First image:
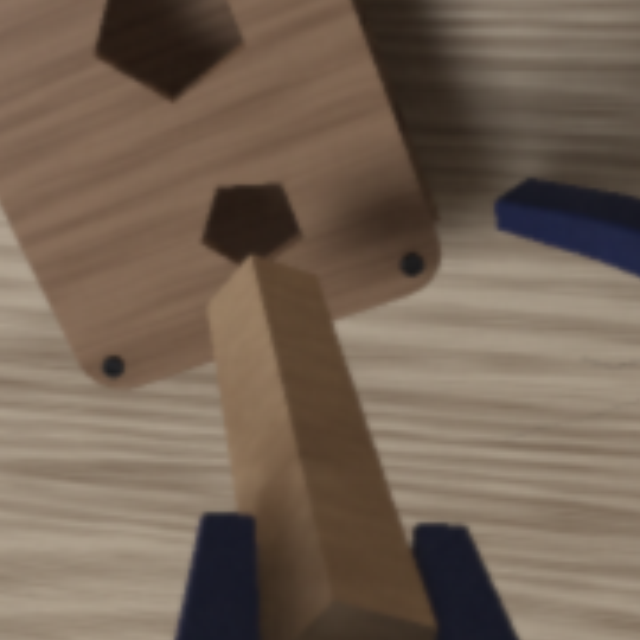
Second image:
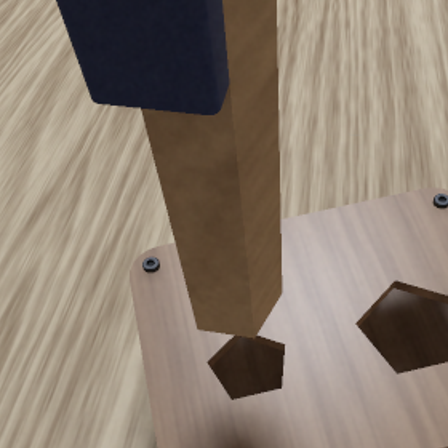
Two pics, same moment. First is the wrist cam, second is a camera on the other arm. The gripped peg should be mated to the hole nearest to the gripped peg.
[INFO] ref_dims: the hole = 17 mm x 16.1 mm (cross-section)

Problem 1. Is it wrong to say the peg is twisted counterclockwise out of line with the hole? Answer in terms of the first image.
Yes
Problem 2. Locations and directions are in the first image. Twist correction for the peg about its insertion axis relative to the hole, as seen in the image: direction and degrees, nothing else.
counterclockwise 24°
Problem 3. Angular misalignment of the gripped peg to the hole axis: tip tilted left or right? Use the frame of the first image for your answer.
left
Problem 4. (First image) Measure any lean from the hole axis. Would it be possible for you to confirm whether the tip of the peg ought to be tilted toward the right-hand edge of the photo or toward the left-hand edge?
It ought to be tilted toward the right-hand edge.
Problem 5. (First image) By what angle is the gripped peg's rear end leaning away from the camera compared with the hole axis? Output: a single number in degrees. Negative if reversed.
-1
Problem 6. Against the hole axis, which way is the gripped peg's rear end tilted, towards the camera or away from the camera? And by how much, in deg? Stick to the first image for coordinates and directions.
towards, 1 deg
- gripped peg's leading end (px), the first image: [266, 306]
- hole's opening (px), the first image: [251, 225]
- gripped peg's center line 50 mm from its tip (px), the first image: [320, 527]
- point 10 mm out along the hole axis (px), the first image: [253, 253]
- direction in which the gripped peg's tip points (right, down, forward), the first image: [-0.05, -0.32, 0.95]
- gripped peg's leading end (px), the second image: [234, 299]
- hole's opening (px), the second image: [249, 364]
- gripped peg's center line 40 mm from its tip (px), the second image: [210, 134]
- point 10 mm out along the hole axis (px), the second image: [245, 339]
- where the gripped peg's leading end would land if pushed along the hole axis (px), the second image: [245, 369]
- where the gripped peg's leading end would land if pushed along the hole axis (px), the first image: [259, 229]
